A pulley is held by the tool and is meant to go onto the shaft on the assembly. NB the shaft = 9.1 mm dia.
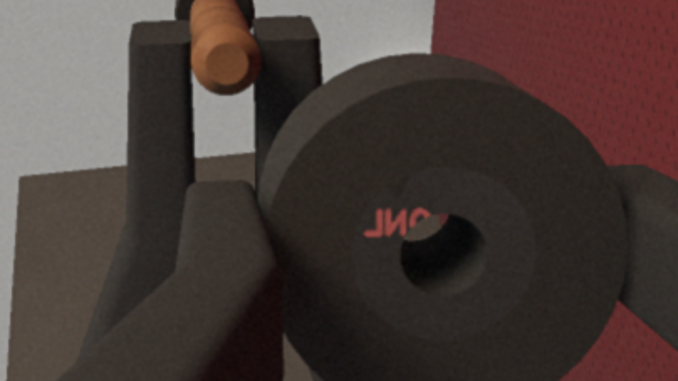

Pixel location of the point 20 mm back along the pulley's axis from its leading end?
x=443, y=254
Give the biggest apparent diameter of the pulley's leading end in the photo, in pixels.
314 px
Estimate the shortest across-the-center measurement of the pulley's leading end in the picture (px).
295 px
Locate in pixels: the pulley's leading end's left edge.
x=257, y=202
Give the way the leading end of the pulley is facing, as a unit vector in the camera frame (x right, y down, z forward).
[0.06, -0.19, 0.98]
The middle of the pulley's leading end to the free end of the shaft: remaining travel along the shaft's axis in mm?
Hard to tell when looking along the axis: roughly 0 to 6 mm. A look from the side would settle it.
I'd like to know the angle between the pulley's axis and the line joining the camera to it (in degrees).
18.7 degrees
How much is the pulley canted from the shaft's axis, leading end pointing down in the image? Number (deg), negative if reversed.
-0.1
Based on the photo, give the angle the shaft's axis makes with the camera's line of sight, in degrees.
8.9 degrees
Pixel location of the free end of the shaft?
x=226, y=63
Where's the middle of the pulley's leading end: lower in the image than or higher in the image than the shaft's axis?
lower
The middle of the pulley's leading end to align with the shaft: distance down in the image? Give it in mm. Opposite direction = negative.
-18
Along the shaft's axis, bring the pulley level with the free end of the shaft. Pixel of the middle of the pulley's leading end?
x=410, y=202
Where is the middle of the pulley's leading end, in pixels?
x=412, y=205
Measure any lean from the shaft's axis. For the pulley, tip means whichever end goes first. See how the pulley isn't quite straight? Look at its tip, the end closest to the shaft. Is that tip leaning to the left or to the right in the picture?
Right
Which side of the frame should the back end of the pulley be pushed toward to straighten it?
Right
